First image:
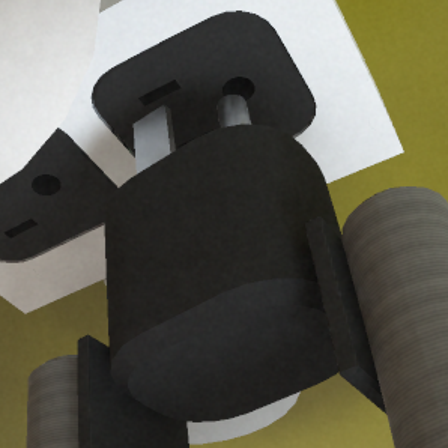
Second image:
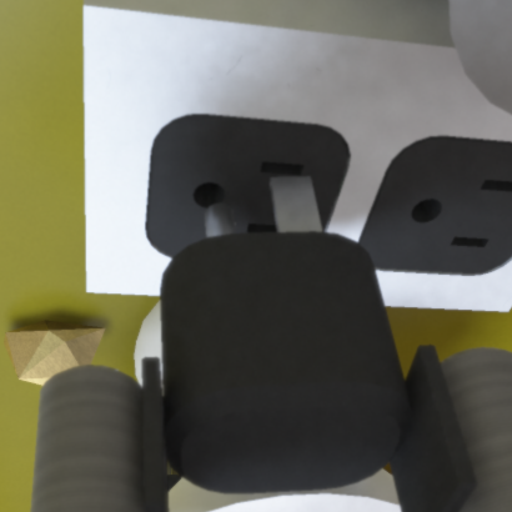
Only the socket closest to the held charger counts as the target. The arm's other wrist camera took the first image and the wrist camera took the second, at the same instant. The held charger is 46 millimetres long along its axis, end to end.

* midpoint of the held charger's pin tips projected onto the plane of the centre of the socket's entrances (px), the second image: [252, 198]
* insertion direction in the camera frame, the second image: [-0.08, -0.82, 0.56]
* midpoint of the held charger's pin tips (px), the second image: [254, 211]
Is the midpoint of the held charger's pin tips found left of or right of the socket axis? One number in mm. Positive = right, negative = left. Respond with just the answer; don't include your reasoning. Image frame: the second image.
+1.4
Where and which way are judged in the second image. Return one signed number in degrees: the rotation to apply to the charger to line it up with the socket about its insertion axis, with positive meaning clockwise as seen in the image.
7
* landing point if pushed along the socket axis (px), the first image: [198, 109]
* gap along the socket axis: 3.4 mm
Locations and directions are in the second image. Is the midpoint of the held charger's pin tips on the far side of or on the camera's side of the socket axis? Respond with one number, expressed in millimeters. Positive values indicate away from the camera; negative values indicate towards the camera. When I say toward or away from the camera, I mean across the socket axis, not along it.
+0.3
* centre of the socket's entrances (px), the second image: [244, 198]
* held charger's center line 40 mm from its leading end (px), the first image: [234, 327]
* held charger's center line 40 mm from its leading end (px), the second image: [283, 413]
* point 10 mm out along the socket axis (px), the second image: [249, 239]
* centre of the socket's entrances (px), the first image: [206, 104]
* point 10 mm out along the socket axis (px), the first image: [213, 145]
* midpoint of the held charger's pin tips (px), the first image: [201, 122]
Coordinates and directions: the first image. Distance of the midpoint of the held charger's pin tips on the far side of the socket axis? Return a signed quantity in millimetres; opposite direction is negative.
+0.6
